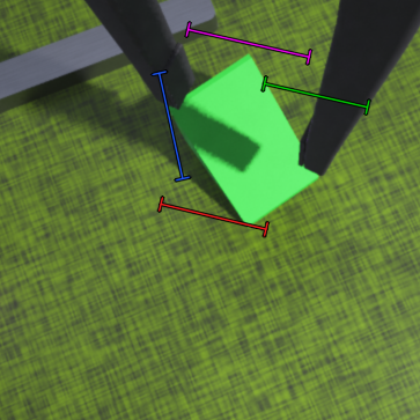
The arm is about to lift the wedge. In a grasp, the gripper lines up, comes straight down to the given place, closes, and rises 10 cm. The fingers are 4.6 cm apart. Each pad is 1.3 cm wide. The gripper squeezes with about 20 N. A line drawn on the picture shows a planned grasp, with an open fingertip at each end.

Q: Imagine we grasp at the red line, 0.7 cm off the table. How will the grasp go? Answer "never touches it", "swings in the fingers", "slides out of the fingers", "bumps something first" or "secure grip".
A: slides out of the fingers
